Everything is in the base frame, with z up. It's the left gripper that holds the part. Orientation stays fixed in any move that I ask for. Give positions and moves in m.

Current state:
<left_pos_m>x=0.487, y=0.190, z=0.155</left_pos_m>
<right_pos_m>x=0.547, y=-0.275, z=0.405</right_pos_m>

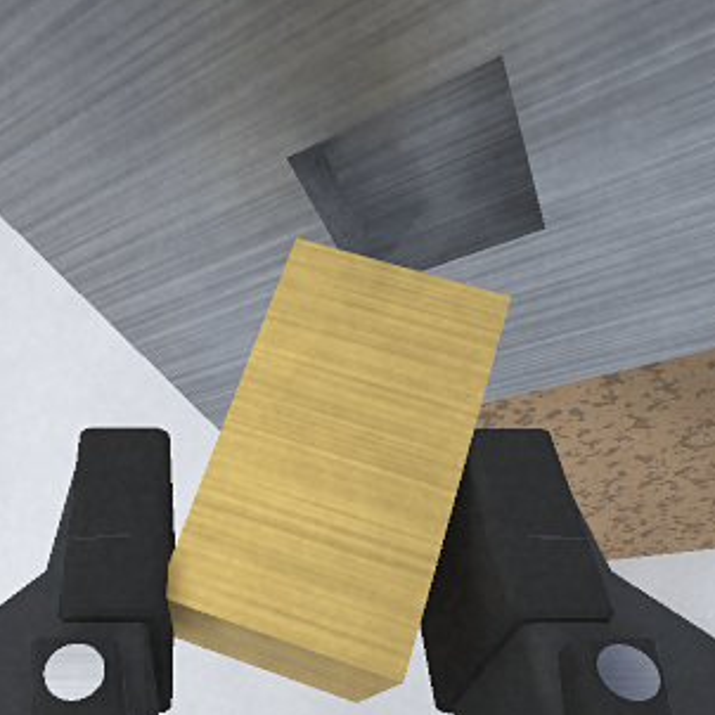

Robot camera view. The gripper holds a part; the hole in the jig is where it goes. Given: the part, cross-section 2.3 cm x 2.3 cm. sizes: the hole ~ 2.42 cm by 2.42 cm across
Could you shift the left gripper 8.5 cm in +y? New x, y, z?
x=0.487, y=0.275, z=0.155
